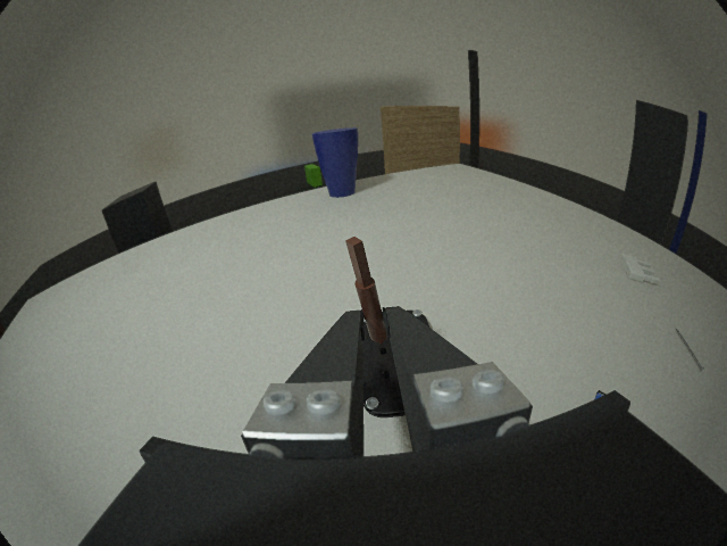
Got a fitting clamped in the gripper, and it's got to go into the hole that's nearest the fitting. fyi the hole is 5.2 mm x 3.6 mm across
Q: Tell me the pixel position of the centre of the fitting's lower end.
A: (379, 340)

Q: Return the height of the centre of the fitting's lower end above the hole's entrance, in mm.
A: 12.0 mm

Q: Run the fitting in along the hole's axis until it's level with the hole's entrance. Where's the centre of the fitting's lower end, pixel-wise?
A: (380, 354)

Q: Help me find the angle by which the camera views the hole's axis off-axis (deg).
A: 40°

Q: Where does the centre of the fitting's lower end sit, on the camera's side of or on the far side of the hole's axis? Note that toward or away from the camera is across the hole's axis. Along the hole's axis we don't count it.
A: Camera's side

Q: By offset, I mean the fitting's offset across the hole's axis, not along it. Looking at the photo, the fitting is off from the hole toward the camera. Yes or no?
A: Yes

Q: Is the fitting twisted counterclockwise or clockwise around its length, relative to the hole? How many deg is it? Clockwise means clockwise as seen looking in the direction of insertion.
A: Can't tell exactly from this view: somewhere between 10° counterclockwise and 55° counterclockwise. A closer look or another angle would help.

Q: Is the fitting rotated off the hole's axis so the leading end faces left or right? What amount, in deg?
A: Right, 7°

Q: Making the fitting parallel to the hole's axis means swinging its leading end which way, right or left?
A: Left

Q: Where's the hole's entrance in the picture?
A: (383, 350)

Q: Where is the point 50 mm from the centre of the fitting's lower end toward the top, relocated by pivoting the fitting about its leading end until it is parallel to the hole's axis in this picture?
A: (374, 261)

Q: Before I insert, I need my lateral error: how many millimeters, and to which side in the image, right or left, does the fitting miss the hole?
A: 1.5 mm, left

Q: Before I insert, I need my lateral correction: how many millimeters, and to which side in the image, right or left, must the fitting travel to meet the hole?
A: 1.5 mm, right

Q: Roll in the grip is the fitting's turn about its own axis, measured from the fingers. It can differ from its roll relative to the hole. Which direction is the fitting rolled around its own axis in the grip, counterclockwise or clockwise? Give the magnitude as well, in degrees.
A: Can't tell exactly from this view: somewhere between 14° counterclockwise and 59° counterclockwise. I'd look again from closer, or from another side.

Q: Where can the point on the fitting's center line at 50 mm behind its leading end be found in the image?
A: (360, 265)
